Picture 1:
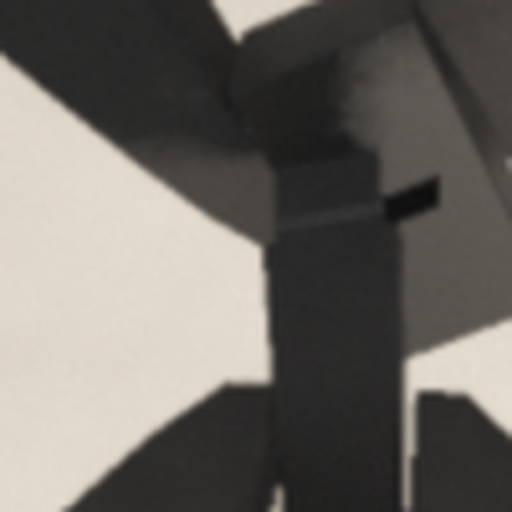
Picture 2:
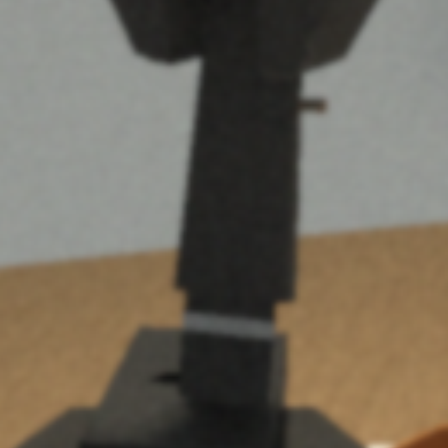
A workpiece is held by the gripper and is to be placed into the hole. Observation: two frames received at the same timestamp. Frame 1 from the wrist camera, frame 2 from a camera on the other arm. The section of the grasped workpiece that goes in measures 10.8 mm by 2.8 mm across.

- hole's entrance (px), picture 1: (395,208)
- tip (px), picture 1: (330,170)
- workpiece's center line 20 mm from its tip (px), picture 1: (335,308)
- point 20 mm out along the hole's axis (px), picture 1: (395,315)
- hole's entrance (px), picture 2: (199,379)
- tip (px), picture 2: (226,400)
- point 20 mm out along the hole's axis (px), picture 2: (199,215)
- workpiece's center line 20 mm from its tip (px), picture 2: (239,223)
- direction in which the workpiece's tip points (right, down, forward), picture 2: [-0.07, 0.99, 0.13]
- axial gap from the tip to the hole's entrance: 0 mm
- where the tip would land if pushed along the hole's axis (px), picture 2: (226,404)
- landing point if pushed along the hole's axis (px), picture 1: (330,167)

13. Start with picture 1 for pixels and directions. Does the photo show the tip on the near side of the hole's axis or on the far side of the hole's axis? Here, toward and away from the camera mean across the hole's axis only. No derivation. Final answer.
near side

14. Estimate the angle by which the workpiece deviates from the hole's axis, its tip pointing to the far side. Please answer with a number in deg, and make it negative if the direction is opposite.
-11.6

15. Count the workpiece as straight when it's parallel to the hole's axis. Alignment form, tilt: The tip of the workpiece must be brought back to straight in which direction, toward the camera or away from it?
The tip must be brought back 11.6° away from the camera.

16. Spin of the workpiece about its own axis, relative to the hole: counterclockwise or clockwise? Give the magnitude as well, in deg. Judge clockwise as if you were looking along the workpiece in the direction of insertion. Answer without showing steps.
14.2° clockwise

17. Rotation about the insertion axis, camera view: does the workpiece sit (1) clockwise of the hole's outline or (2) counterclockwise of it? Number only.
1

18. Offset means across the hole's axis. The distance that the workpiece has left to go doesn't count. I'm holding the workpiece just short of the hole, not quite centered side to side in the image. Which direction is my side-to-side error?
Leftward.

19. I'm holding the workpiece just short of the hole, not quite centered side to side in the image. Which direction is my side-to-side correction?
Rightward.
